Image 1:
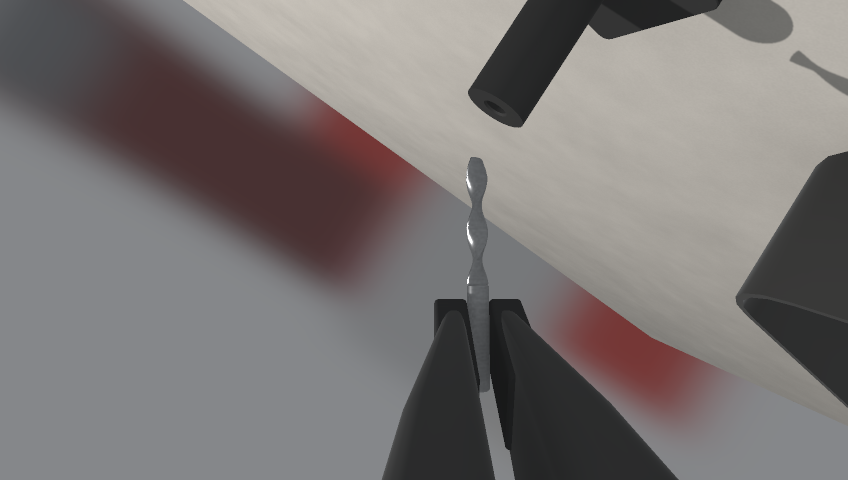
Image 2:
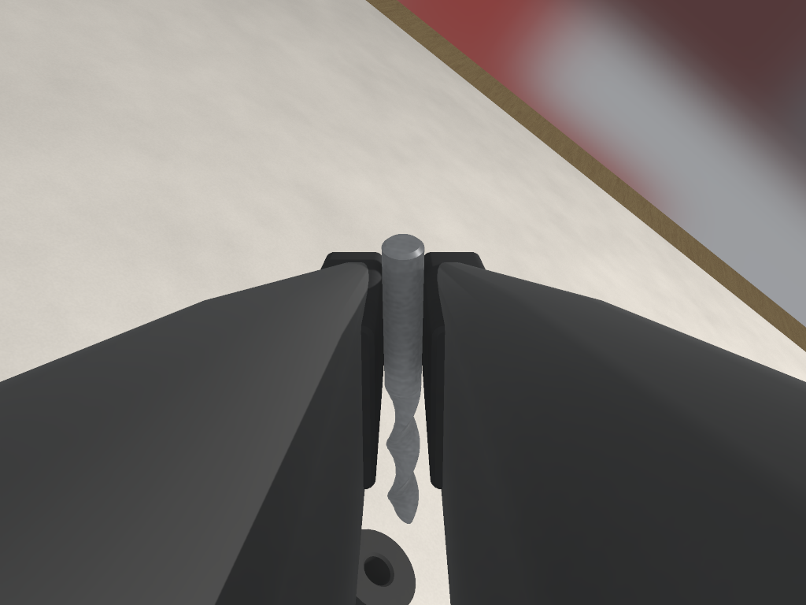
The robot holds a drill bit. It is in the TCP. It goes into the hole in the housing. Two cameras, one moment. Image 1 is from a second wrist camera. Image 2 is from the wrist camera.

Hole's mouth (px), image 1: x=495, y=108
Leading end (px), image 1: x=476, y=159
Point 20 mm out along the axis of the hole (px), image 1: x=453, y=172
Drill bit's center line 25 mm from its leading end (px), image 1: x=477, y=252
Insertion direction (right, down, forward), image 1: [0.54, -0.84, 0.04]
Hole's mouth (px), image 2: x=378, y=569
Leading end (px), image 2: x=402, y=511
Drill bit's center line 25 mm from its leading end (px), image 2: x=402, y=421
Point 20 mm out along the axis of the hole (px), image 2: x=438, y=513
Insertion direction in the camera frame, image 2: [-0.54, 0.67, 0.50]
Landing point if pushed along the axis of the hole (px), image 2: x=365, y=548
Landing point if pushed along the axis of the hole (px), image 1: x=503, y=118
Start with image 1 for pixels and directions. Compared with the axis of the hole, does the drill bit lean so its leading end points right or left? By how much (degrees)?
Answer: 33 degrees left
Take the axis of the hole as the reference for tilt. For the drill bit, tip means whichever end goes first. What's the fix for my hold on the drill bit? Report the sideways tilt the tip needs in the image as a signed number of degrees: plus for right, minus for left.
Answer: 33°
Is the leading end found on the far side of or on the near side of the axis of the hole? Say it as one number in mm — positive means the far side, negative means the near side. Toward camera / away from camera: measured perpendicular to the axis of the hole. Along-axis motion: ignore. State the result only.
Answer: 3.4
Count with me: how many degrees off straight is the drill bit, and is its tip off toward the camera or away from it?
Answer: 5 degrees, away from the camera.
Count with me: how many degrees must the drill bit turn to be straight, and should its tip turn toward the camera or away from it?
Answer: 5 degrees, toward the camera.
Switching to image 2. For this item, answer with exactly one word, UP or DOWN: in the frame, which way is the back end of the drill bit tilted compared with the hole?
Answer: UP
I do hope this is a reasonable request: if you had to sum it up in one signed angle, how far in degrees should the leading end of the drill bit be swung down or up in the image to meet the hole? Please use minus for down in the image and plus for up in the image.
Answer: +24°
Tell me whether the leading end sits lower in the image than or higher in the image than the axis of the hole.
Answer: Higher
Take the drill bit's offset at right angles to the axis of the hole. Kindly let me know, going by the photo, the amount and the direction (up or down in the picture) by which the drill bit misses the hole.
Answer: Up, 4.5 mm
